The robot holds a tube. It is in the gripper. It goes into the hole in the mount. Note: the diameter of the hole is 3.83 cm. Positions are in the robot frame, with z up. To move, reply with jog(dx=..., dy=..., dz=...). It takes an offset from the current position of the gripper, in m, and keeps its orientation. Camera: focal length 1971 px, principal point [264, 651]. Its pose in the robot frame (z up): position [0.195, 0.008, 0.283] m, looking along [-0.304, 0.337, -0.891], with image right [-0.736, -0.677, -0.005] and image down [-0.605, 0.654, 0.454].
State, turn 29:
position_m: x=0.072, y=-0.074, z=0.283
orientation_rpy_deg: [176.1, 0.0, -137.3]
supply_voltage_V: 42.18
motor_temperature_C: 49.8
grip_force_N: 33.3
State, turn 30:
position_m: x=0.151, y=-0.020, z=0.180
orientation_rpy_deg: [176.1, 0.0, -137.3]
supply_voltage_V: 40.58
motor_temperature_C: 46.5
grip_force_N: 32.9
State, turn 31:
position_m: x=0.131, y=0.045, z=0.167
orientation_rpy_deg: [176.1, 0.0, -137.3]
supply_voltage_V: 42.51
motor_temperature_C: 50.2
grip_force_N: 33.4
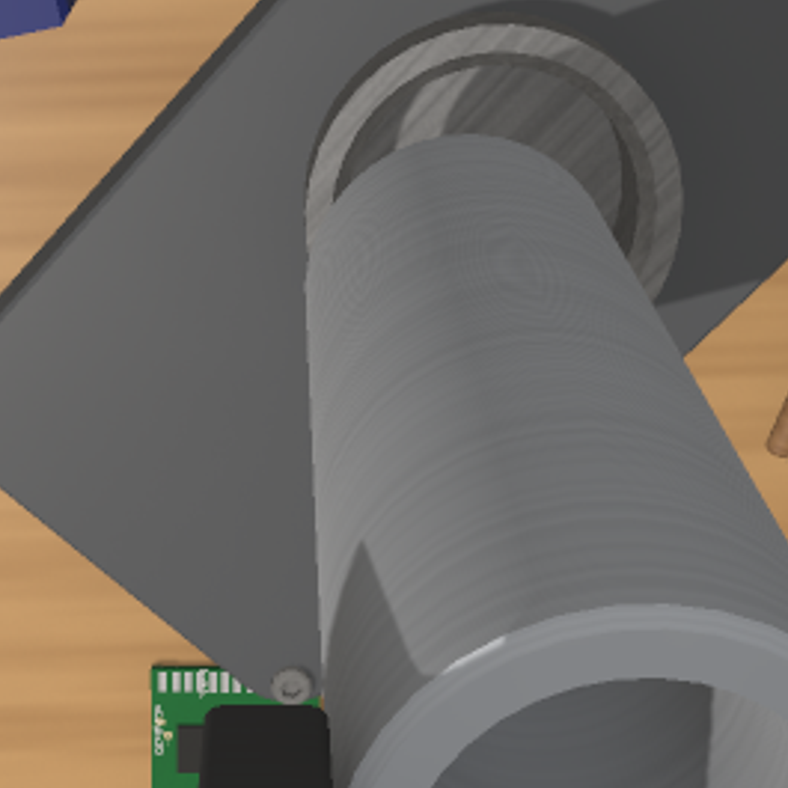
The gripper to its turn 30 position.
jog(dx=0.020, dy=-0.065, dz=0.013)
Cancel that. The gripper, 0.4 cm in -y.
jog(dx=0.000, dy=-0.004, dz=0.000)
